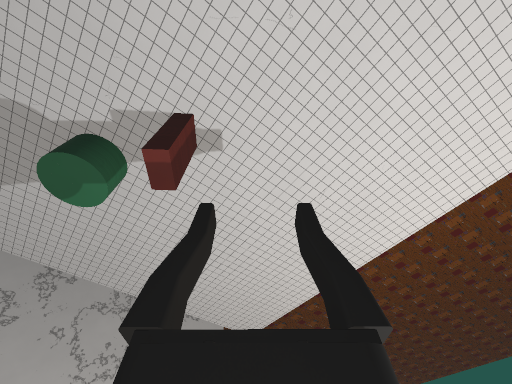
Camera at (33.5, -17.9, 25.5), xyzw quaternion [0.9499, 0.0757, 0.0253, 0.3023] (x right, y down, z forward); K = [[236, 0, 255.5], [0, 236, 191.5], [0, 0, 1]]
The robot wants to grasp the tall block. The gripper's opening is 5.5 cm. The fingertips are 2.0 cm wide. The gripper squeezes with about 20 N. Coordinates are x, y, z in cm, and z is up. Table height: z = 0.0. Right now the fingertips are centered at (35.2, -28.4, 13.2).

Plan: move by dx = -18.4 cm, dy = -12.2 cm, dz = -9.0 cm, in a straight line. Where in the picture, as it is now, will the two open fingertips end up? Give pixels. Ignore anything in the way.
(68, 223) and (113, 223)

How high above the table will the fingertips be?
4.2 cm

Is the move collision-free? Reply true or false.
true
